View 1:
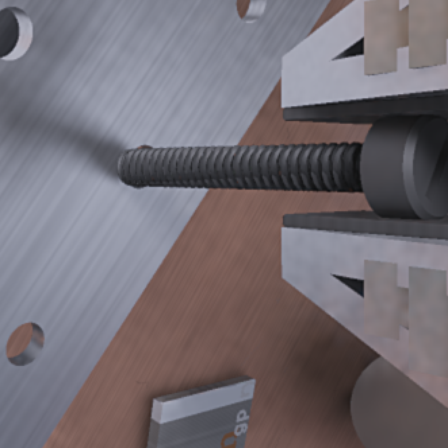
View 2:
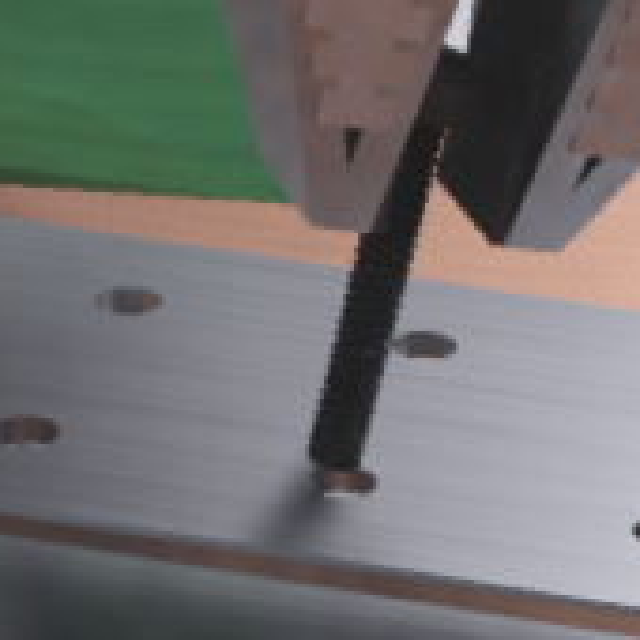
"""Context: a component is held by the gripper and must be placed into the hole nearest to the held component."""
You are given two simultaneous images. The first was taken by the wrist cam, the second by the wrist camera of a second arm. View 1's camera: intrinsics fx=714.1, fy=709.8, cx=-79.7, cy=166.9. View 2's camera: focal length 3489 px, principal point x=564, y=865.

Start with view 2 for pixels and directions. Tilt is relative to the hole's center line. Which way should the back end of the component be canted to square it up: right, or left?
It should be canted left.
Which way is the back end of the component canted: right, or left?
It's canted right.
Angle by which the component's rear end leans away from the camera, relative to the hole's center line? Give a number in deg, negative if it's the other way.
3.1
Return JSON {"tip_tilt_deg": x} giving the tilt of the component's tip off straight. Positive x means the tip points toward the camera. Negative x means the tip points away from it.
{"tip_tilt_deg": 3.1}
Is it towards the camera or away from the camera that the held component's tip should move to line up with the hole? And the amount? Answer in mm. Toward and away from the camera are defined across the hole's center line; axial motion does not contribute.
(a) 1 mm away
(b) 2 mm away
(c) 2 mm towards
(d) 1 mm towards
c
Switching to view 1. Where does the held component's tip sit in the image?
x=129, y=167
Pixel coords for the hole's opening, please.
x=142, y=167
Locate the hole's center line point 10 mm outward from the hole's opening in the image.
x=220, y=188
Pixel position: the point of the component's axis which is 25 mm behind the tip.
x=383, y=167
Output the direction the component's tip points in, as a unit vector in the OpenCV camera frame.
[-0.48, 0.00, 0.88]
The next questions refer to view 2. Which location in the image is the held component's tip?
x=333, y=460
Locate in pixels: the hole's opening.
x=342, y=481
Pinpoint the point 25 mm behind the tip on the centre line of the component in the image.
x=419, y=111
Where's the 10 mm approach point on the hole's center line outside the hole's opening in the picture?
x=346, y=345
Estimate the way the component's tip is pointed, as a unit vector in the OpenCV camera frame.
[-0.25, 0.84, 0.48]
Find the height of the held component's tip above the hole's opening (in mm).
0 mm
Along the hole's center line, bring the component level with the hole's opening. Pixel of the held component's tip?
x=332, y=466
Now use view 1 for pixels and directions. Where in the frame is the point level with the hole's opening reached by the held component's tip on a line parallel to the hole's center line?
x=126, y=166
